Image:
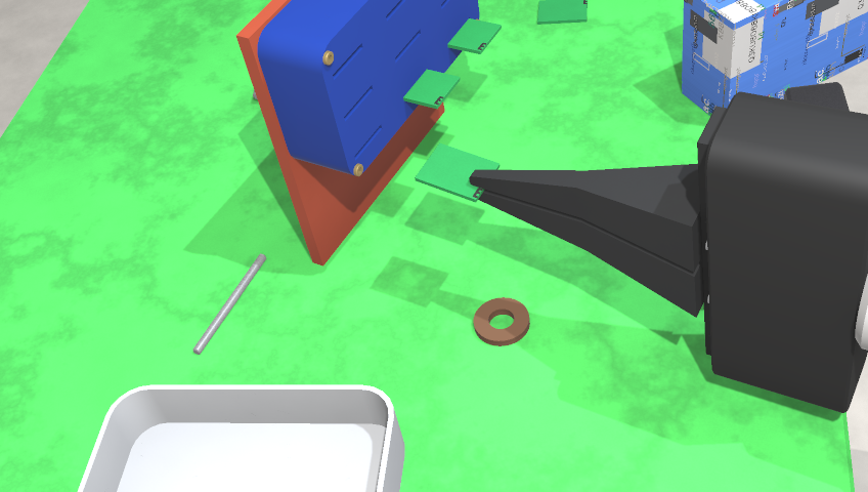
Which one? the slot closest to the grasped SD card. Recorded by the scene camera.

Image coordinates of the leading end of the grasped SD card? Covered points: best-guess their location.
(427, 161)
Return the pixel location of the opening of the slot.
(368, 142)
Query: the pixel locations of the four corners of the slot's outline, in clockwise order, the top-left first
(381, 124), (382, 128), (355, 160), (354, 156)
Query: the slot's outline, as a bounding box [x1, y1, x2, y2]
[354, 124, 382, 160]
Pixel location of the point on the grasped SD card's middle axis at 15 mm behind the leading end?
(455, 171)
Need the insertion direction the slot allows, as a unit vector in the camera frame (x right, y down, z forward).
[-0.86, -0.27, 0.43]
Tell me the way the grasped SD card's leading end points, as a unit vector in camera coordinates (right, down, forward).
[-0.87, -0.33, 0.36]
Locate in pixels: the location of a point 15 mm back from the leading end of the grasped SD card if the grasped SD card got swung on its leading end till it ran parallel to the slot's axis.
(455, 169)
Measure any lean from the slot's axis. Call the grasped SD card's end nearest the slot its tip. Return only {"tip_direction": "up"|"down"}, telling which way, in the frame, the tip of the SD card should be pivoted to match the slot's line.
{"tip_direction": "down"}
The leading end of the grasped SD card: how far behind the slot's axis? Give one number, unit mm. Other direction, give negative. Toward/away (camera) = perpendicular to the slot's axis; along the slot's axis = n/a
-1.3
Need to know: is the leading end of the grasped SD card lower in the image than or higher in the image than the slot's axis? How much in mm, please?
1.5 mm lower
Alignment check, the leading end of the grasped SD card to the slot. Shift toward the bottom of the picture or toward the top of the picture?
Up
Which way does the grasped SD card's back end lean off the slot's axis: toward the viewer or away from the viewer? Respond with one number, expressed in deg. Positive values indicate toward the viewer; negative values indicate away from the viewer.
-4
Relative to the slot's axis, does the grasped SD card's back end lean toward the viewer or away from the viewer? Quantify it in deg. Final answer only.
4° away
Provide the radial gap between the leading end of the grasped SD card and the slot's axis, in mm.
2.0
